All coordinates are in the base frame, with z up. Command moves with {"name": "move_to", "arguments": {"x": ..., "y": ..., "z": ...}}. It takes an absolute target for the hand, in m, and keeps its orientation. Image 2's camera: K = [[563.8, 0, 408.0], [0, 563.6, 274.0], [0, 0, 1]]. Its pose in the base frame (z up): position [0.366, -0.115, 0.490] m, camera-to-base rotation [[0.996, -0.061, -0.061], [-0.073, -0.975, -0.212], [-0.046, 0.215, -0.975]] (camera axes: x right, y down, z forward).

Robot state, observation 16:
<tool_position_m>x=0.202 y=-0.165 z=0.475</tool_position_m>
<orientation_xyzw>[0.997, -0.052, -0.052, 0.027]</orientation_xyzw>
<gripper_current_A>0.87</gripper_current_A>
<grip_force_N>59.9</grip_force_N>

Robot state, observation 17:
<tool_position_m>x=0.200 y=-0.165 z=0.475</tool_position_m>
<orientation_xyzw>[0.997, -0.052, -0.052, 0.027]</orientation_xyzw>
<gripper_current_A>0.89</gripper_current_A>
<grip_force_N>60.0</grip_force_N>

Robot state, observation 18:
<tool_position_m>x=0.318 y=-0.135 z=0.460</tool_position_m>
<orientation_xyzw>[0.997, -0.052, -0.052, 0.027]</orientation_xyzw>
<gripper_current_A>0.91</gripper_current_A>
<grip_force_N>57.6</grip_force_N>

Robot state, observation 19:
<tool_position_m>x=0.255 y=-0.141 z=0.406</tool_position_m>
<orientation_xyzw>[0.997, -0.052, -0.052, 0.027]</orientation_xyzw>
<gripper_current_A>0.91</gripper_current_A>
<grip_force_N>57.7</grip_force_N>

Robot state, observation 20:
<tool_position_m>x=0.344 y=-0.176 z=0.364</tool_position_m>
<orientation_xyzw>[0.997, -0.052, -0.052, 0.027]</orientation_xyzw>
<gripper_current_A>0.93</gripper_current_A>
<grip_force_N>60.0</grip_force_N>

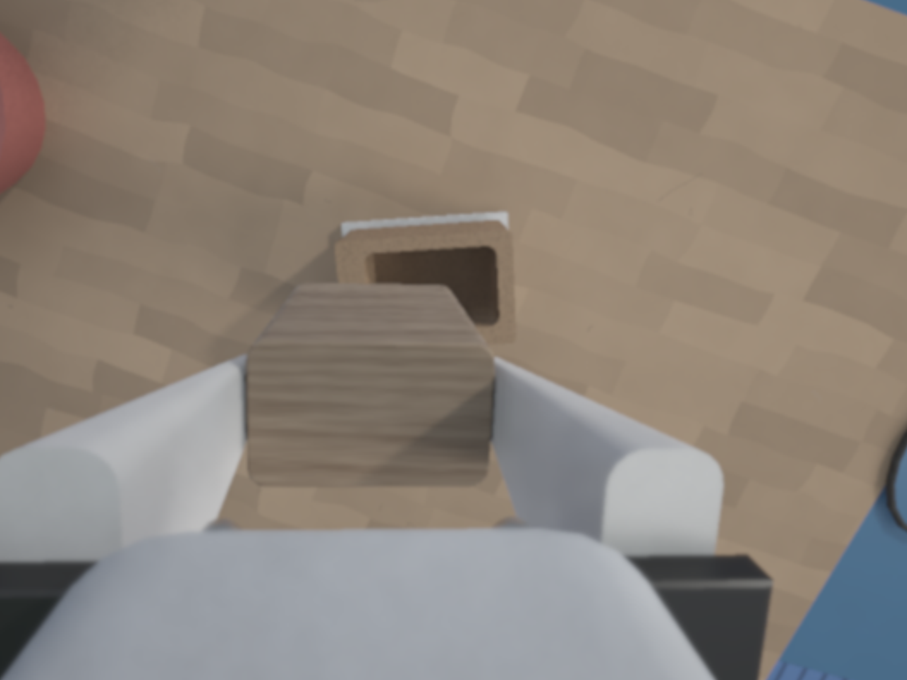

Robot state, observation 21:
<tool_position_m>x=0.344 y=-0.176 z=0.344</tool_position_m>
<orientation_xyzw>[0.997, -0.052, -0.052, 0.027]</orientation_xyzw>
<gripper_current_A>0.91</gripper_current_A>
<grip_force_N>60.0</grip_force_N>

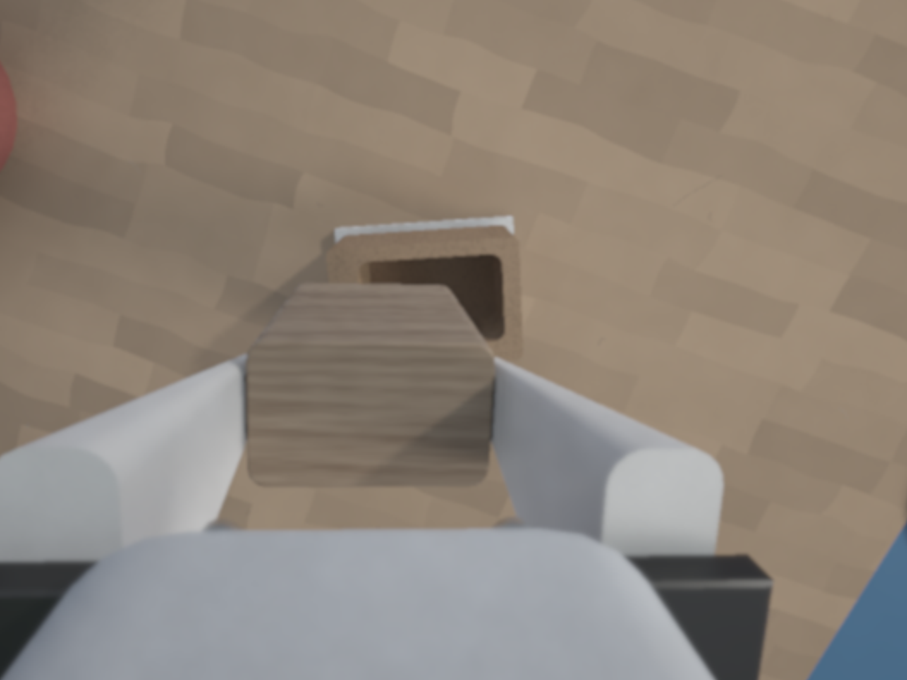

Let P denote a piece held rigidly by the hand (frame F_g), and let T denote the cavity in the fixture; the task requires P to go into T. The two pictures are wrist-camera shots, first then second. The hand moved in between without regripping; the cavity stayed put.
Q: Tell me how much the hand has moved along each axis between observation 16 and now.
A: x=0.142 y=-0.011 z=-0.131
